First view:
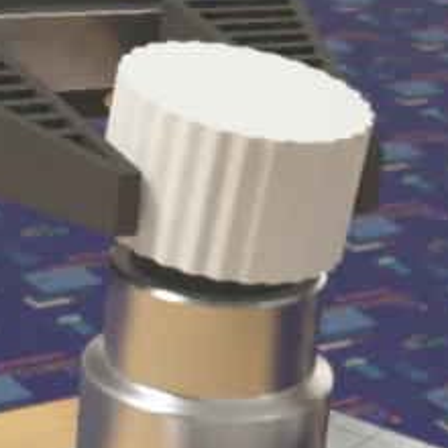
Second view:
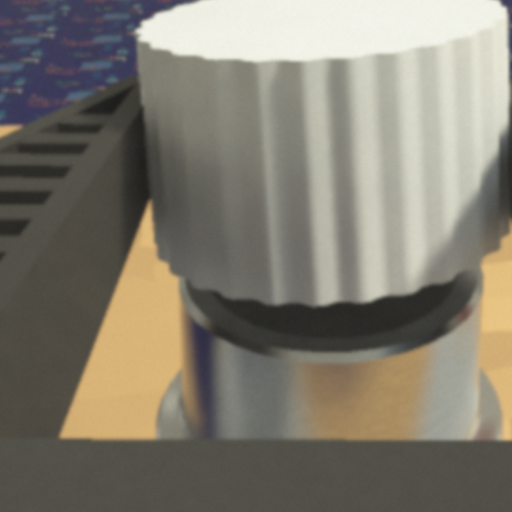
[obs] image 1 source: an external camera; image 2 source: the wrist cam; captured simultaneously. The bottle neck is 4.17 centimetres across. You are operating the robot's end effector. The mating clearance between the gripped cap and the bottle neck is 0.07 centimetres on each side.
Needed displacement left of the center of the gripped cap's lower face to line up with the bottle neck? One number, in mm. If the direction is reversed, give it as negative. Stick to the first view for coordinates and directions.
-0.4
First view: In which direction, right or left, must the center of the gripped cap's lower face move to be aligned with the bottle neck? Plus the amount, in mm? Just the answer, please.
right, 0.4 mm
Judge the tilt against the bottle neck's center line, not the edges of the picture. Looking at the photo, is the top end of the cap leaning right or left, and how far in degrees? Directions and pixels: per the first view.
Right, 6°
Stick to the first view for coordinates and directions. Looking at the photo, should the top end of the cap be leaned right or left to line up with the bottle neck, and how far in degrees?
Left, 6°
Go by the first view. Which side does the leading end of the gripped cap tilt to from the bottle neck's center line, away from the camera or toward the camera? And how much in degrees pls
away, 2°
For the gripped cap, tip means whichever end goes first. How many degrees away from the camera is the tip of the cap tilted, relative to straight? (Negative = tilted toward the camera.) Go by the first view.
2°
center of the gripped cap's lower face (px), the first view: [219, 227]
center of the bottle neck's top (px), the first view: [218, 261]
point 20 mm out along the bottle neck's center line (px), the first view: [227, 164]
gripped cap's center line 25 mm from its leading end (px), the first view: [244, 107]
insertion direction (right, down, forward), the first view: [-0.15, 0.91, 0.40]
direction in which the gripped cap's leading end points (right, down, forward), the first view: [-0.25, 0.87, 0.42]
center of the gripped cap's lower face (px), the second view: [334, 221]
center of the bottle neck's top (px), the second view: [332, 265]
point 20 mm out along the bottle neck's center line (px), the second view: [333, 130]
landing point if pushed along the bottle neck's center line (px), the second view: [333, 267]
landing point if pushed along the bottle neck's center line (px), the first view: [216, 261]
